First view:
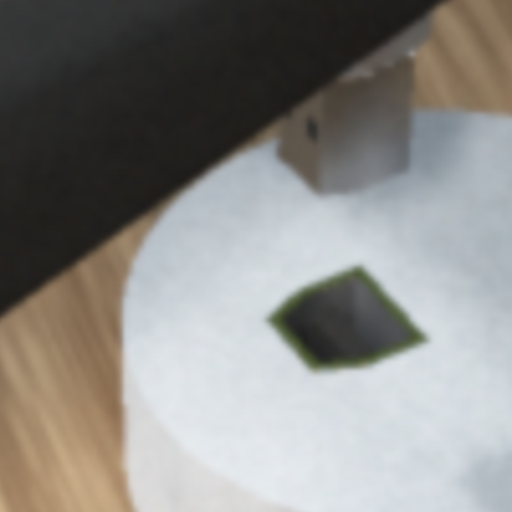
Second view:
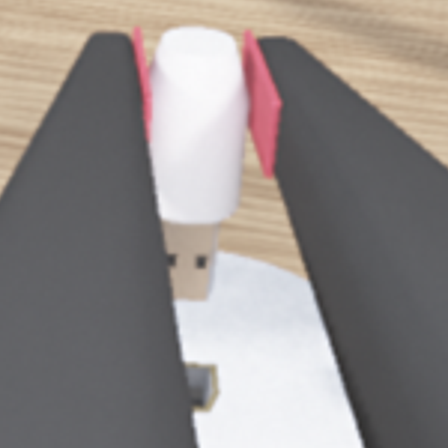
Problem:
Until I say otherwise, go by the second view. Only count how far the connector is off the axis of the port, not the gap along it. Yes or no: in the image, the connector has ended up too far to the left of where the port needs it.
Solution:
Yes
